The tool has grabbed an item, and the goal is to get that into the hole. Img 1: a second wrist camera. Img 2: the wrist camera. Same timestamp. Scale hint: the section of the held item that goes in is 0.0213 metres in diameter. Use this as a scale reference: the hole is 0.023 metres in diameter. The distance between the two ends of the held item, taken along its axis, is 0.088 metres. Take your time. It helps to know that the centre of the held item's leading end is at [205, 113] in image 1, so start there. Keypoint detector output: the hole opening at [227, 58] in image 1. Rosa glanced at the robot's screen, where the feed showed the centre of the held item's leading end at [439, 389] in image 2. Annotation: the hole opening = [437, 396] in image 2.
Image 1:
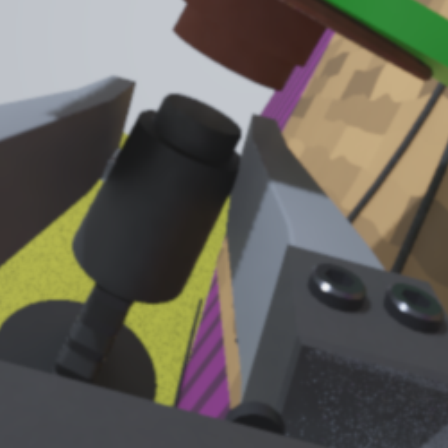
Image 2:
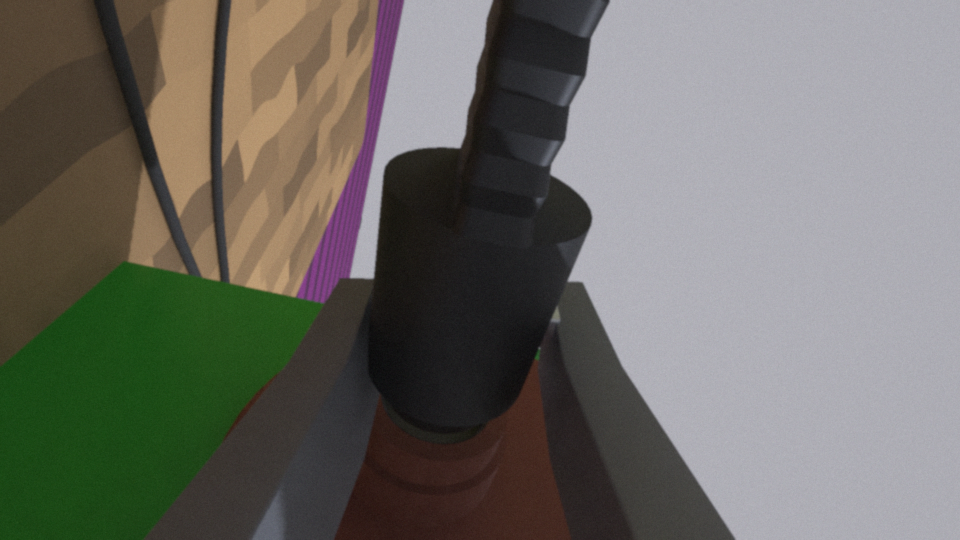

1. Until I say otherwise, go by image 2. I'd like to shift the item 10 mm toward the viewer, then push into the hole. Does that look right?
No. That move goes the wrong way. Swing the item's tail end 2.5° to the right, pivoting on its tip. Shift the item 10 mm away from the viewer. Then guide it straight in.
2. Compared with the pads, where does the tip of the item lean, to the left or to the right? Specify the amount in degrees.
left, 11.7°
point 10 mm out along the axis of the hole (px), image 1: [209, 91]
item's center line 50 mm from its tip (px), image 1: [115, 288]
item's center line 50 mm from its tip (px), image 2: [504, 132]
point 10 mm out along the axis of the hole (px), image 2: [447, 363]
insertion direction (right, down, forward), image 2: [-0.26, 0.81, 0.52]
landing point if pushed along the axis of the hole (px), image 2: [425, 433]
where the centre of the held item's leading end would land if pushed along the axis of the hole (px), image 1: [231, 67]
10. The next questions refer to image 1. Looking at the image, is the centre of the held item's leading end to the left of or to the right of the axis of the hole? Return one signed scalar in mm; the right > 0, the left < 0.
2
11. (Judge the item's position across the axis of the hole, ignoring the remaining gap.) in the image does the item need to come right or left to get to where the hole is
left
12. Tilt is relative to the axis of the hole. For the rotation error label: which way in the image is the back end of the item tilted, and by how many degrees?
Right, 2.5°
